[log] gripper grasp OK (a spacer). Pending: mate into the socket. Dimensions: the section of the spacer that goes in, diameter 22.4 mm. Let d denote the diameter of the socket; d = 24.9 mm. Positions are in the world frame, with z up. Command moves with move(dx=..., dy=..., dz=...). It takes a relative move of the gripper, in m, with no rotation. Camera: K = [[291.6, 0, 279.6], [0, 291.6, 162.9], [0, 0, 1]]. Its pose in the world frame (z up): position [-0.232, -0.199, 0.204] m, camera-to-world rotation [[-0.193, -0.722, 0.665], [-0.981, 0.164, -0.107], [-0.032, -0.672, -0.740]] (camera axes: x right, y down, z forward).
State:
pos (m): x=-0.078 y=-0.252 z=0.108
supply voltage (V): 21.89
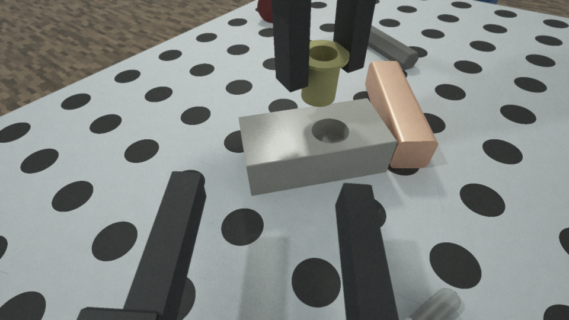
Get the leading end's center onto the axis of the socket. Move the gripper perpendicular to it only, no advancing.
move(dx=-0.016, dy=-0.005, dz=0.000)
